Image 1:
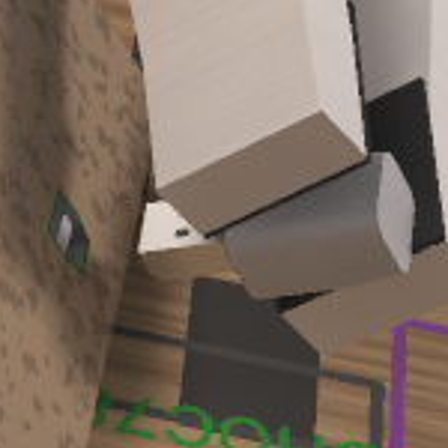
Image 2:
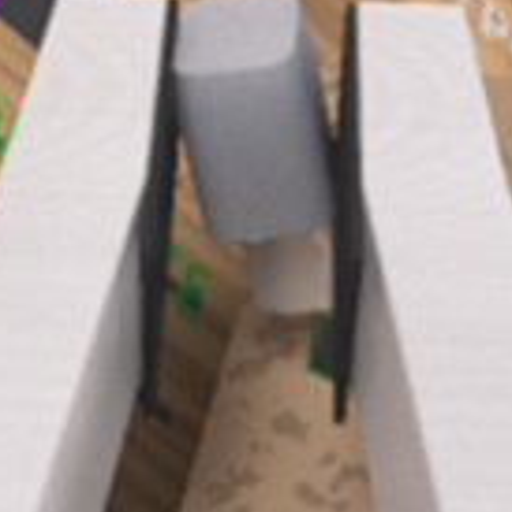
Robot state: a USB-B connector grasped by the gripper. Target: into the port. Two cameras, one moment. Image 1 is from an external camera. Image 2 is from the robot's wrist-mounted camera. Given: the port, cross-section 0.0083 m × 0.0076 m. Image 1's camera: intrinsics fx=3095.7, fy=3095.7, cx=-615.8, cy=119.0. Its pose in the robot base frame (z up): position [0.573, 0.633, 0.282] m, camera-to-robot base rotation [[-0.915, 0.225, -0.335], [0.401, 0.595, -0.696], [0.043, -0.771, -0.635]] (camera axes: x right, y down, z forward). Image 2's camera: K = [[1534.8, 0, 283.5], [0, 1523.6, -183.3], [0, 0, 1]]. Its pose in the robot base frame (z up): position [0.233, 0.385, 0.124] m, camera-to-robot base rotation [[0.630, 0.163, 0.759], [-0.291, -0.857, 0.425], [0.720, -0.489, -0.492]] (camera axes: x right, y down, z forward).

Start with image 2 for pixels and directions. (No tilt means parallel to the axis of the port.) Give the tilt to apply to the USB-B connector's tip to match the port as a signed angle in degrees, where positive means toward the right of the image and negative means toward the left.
-7°
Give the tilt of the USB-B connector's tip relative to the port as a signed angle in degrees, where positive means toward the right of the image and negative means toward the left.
+7°
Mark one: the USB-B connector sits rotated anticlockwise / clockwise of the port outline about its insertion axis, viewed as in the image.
anticlockwise
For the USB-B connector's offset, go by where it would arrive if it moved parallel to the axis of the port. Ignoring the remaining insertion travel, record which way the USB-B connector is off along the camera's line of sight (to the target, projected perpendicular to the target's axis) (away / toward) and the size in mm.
Away, 1 mm
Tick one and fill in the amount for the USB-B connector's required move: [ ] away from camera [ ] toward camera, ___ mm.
Toward camera, 1 mm
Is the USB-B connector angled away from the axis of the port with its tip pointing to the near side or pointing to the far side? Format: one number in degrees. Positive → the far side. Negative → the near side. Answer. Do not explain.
-6
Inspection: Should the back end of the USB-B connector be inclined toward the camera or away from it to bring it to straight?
The back end should be inclined 6° toward the camera.
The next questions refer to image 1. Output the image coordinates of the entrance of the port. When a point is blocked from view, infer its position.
[69, 233]
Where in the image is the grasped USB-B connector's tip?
[152, 246]
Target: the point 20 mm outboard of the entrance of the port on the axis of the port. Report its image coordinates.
[213, 186]
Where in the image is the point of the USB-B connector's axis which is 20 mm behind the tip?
[306, 224]
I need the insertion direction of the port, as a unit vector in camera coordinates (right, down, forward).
[-0.76, 0.31, 0.57]
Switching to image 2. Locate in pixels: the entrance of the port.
[353, 349]
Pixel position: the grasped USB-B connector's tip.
[294, 285]
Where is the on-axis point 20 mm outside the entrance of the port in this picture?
[346, 210]
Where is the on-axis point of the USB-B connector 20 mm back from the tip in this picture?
[257, 125]
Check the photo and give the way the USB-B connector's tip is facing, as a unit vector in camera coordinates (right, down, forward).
[0.17, 0.89, 0.43]
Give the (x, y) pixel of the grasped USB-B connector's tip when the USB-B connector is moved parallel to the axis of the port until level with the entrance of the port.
[298, 342]
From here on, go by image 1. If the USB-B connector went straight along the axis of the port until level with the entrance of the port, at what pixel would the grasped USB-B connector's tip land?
[91, 265]
